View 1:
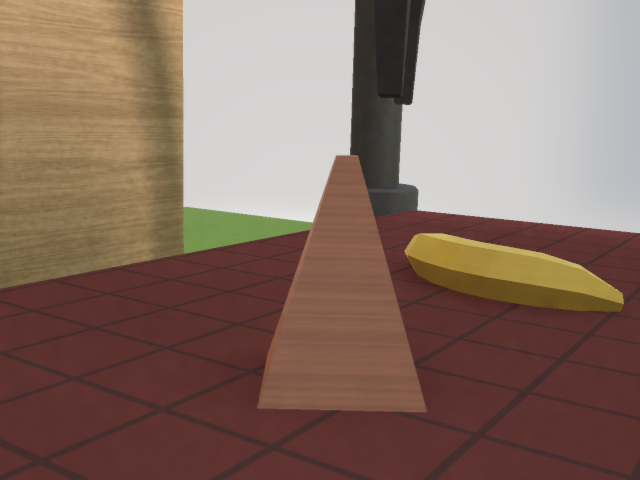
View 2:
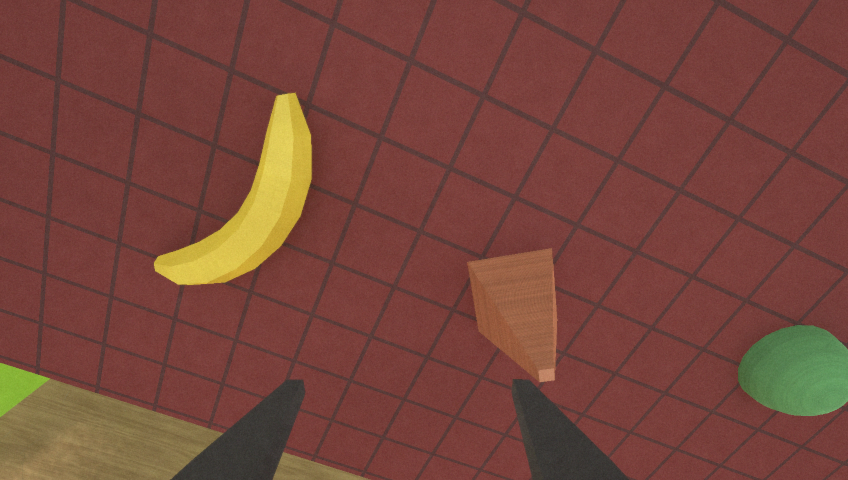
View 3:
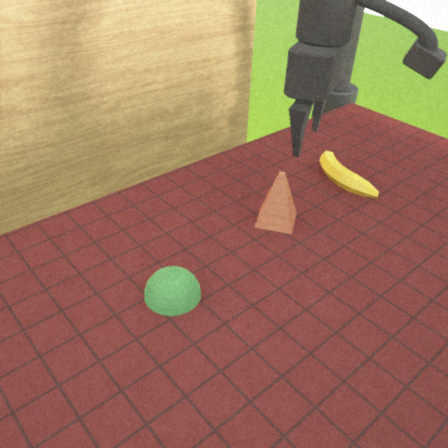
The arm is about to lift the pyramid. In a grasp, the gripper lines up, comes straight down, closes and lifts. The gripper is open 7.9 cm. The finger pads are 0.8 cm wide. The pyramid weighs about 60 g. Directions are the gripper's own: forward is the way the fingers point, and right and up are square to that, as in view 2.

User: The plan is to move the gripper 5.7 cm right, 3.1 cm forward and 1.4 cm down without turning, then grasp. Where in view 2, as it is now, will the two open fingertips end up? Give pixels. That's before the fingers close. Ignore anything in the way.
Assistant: (450, 360) and (621, 360)

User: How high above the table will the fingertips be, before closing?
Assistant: 5.9 cm

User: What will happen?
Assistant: It's held firmly, and lifts cleanly.

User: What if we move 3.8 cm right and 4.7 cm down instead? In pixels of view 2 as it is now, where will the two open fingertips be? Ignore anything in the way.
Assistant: (407, 471) and (595, 472)

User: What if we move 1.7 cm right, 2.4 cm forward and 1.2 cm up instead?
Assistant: (357, 322) and (544, 321)

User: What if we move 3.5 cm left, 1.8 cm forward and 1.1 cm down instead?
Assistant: (242, 374) and (422, 374)
